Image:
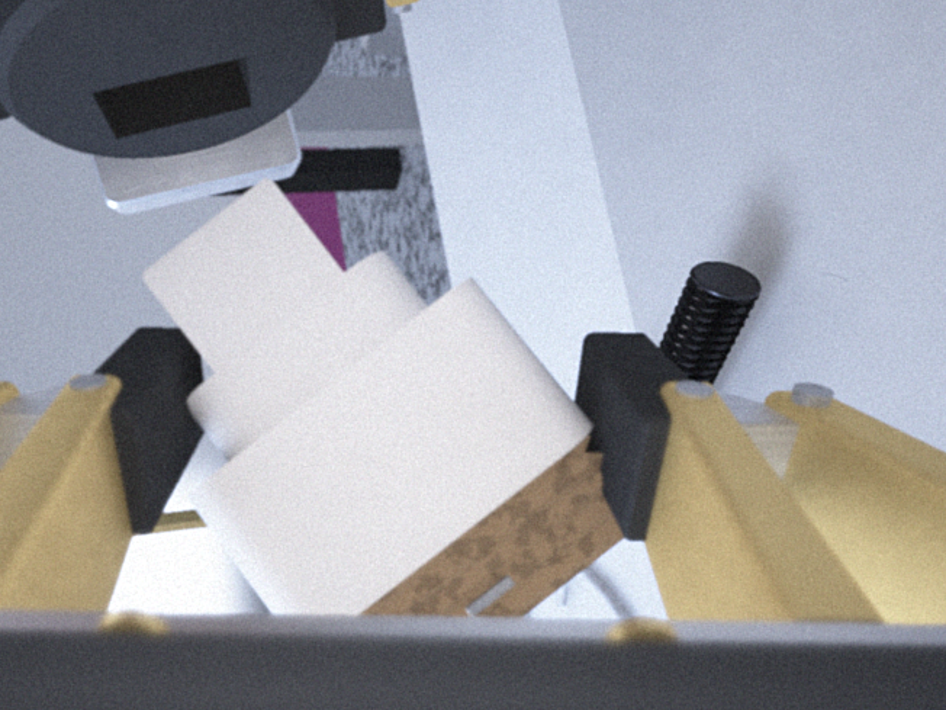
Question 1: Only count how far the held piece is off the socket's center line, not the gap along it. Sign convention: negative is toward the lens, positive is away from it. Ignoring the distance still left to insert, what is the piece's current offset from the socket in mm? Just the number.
-4.4

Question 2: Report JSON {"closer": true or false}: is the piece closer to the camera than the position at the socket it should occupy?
{"closer": true}

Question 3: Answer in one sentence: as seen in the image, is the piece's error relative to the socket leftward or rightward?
Its error is leftward.

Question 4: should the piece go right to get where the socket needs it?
yes

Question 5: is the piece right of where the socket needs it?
no

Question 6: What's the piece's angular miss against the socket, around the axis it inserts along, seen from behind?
8 degrees counterclockwise

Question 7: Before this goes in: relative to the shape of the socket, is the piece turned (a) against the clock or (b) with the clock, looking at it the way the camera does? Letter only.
a

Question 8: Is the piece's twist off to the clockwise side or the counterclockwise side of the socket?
counterclockwise

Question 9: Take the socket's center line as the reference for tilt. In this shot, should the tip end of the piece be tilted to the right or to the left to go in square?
It should be tilted to the right.

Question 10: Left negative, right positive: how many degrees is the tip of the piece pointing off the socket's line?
-20°

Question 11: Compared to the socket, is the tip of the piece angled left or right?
Left.
